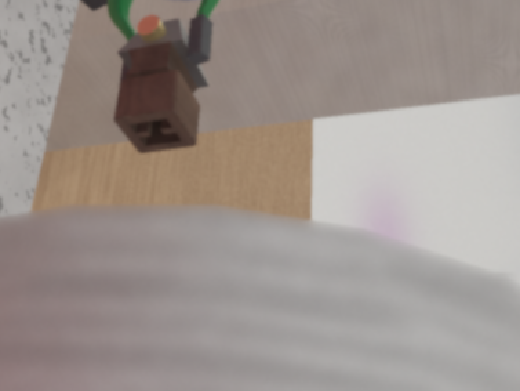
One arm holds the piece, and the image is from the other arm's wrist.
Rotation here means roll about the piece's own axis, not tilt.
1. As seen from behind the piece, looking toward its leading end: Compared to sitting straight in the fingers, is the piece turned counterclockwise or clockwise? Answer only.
Counterclockwise
